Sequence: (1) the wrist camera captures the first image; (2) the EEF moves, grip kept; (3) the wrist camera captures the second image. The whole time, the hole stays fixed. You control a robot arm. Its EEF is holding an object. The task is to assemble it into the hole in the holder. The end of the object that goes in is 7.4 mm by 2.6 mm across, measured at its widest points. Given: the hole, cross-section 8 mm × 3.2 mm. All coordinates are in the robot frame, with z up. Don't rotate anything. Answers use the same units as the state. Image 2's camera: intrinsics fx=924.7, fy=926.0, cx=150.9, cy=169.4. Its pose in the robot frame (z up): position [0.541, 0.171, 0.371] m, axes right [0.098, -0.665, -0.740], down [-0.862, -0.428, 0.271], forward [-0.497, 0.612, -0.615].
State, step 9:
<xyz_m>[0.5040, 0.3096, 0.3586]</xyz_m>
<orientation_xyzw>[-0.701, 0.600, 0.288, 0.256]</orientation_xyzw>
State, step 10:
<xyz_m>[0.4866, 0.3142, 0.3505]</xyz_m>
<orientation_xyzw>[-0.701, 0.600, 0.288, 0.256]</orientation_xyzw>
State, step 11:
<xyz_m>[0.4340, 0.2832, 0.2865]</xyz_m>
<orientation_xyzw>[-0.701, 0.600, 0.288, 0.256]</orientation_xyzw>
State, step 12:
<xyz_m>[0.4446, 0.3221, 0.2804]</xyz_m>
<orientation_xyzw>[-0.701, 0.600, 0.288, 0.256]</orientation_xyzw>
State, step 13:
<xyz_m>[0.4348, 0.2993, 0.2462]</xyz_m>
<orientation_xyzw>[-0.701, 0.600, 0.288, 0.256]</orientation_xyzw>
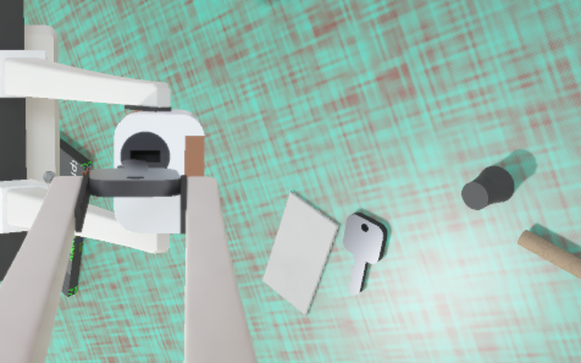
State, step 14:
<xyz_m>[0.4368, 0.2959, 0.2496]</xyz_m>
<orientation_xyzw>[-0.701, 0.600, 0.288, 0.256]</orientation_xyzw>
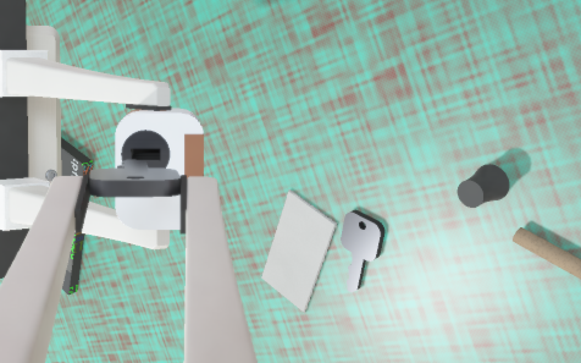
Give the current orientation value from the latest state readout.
[-0.701, 0.600, 0.288, 0.256]
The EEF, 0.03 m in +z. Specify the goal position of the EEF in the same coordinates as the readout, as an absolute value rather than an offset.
[0.4368, 0.2959, 0.2796]
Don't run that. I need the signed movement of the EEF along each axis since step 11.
[0.0028, 0.0127, -0.0369]
